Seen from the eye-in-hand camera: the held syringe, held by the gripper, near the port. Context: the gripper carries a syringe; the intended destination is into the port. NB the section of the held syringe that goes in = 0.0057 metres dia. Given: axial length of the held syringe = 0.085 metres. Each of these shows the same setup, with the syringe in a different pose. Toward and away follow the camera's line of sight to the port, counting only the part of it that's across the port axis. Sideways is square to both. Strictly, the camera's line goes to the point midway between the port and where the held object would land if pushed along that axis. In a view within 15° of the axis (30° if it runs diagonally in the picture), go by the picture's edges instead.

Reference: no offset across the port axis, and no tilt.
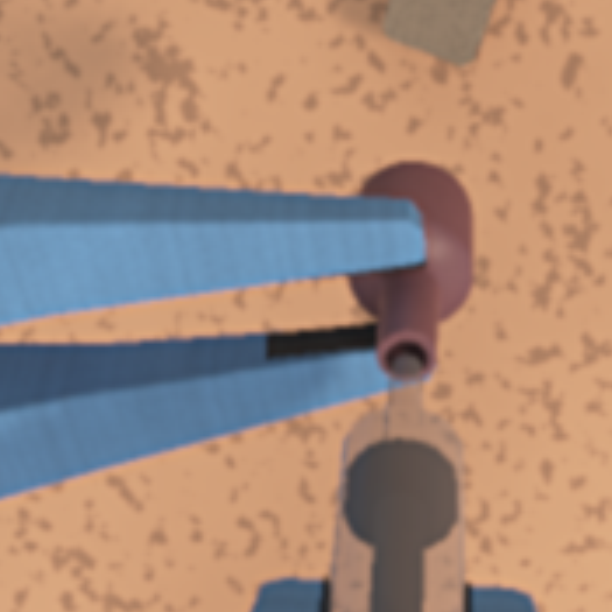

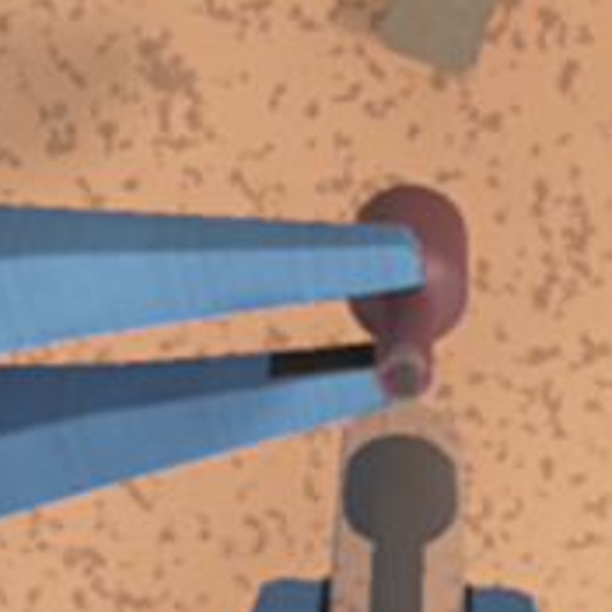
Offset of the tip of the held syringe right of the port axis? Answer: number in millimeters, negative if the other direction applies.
0
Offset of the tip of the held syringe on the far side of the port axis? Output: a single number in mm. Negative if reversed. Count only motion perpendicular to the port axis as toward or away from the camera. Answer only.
-10
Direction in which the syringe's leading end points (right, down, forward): [0.01, -0.75, 0.66]
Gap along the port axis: 7 mm

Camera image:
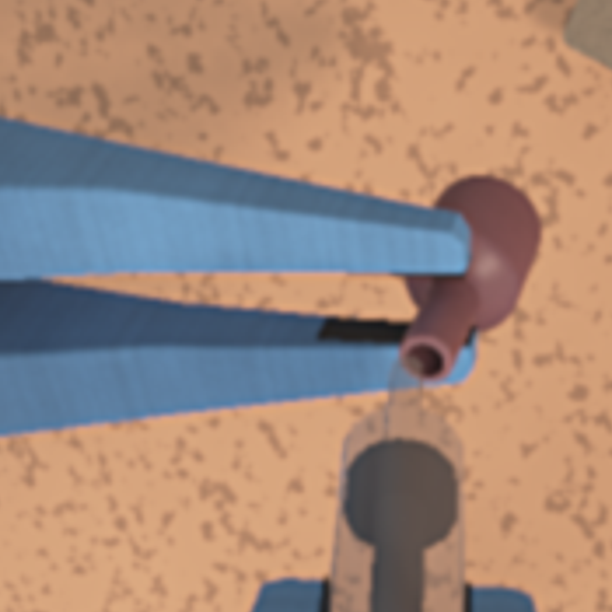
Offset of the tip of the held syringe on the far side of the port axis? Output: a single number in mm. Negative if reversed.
-8
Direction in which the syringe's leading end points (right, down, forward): [0.01, -0.72, 0.69]
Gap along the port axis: 14 mm

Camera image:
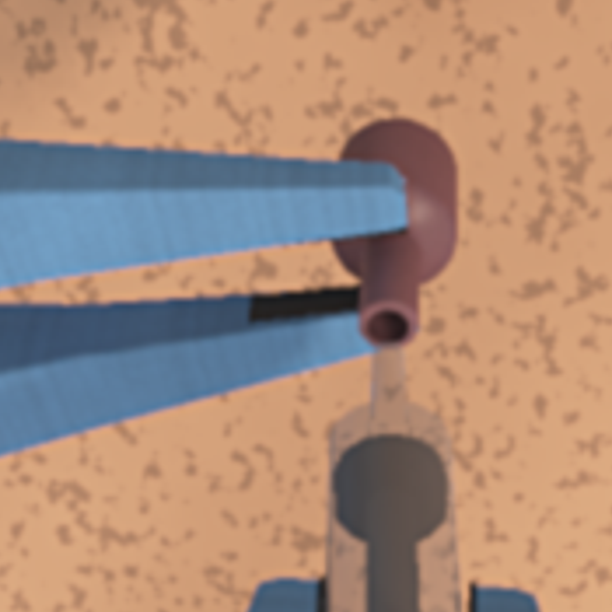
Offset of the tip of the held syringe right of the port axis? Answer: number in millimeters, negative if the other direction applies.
0
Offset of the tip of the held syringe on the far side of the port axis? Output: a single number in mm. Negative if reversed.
0
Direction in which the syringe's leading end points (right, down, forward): [-0.03, -0.76, 0.65]
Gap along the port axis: 6 mm

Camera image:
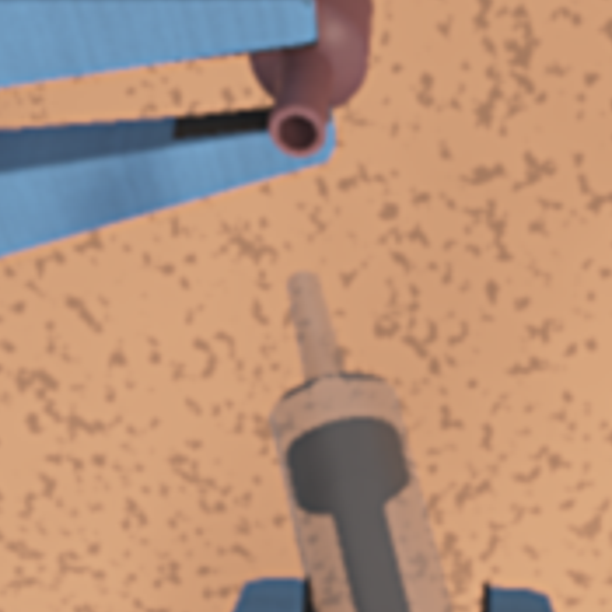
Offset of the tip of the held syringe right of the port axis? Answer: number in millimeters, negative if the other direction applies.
4
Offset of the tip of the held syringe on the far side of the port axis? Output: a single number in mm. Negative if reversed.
-6
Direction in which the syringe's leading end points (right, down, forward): [-0.23, -0.91, 0.34]
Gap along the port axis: 45 mm

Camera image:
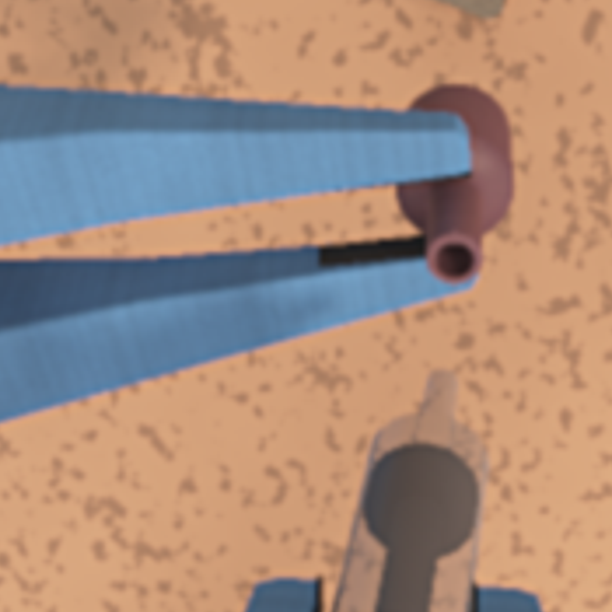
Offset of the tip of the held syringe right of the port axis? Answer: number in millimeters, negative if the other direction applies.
-2
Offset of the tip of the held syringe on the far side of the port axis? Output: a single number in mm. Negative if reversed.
5
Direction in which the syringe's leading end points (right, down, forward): [0.11, -0.68, 0.72]
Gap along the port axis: 25 mm

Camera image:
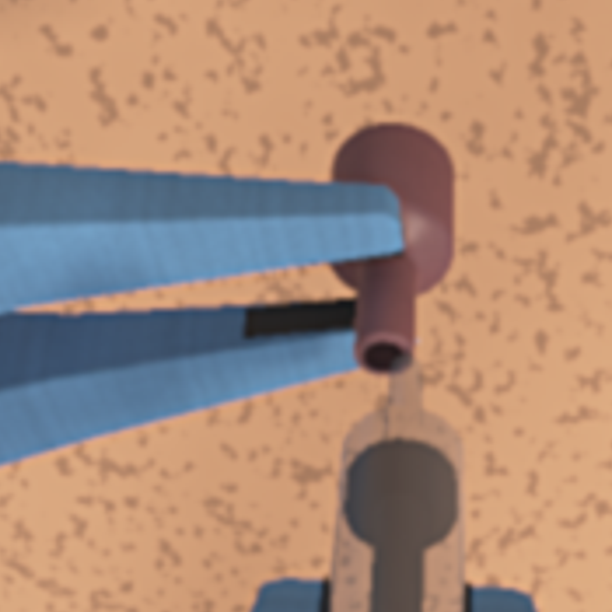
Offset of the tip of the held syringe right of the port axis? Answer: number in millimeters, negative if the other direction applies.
3
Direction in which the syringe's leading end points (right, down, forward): [0.01, -0.72, 0.69]
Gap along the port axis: 2 mm
